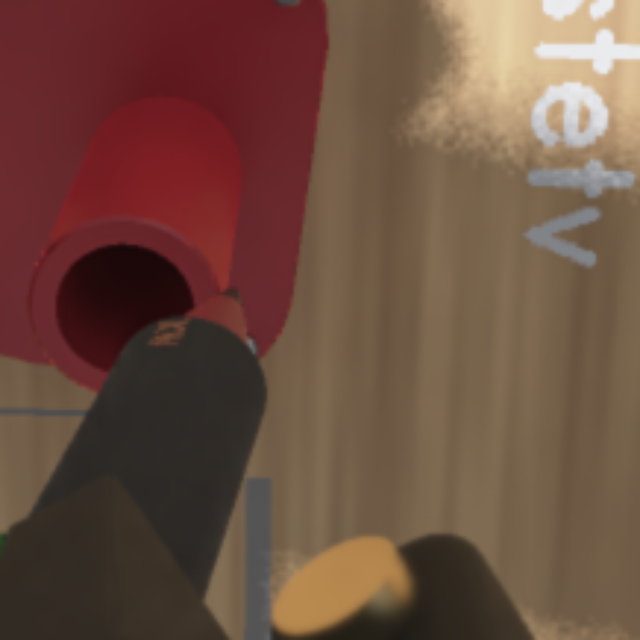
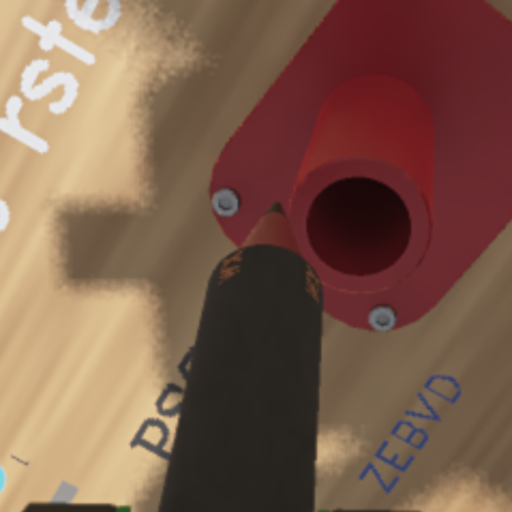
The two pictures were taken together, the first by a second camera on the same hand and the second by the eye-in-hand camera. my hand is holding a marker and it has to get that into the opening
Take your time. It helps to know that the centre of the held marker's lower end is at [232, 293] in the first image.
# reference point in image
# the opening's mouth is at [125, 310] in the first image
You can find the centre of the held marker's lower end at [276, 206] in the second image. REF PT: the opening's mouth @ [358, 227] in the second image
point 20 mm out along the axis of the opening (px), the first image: [99, 400]
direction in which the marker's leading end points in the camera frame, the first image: [0.14, -0.30, 0.94]
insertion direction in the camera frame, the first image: [0.05, -0.34, 0.94]
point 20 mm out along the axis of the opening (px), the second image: [348, 289]
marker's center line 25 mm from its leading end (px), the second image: [264, 302]
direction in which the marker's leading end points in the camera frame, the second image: [-0.03, -0.45, 0.89]
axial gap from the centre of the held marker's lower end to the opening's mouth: 1.6 mm
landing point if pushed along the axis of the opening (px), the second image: [278, 202]
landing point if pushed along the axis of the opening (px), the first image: [233, 287]
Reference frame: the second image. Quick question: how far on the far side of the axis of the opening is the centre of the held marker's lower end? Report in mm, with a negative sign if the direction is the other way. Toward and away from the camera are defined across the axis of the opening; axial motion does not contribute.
-0.5
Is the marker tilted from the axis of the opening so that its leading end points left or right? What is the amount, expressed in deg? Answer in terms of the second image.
4.6° left
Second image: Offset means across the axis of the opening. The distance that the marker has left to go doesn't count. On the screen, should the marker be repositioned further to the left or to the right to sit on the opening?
It should be repositioned further to the right.
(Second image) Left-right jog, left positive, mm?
-10.3 mm
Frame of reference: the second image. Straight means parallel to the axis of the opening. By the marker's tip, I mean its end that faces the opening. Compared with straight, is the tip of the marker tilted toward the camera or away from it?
The tip is tilted 3.6° toward the camera.
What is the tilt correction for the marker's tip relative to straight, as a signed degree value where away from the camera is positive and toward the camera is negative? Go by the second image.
+3.6°
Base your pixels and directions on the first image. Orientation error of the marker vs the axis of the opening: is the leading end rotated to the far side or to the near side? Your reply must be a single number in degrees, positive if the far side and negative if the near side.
+1.0
